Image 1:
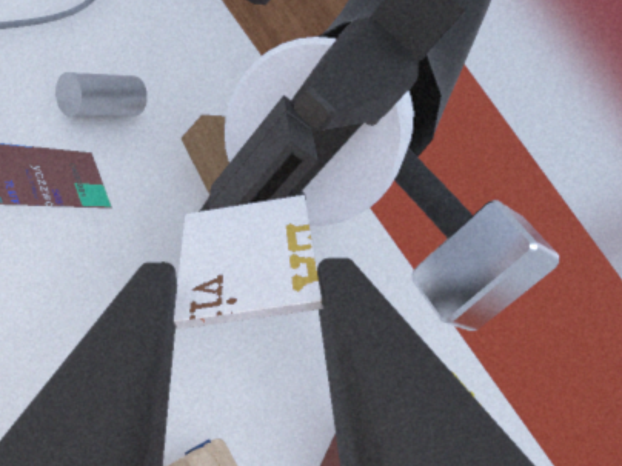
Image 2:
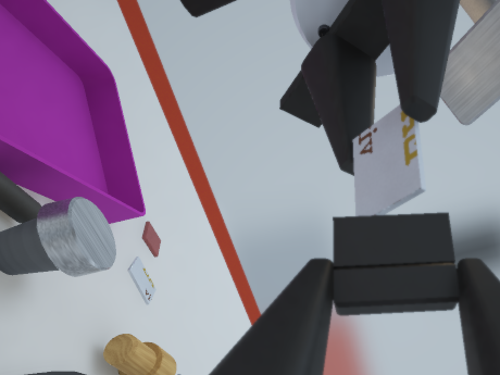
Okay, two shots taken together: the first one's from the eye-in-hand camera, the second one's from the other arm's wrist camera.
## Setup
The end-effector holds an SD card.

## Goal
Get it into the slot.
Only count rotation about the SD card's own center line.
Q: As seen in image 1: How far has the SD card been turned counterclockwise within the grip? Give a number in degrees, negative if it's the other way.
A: 9

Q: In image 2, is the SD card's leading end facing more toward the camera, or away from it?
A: toward

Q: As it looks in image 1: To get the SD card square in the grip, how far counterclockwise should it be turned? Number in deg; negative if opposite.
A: -9

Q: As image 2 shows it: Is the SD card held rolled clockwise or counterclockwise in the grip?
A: clockwise

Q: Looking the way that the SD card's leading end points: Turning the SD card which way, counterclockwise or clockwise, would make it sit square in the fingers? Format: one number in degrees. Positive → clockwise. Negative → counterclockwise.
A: 9
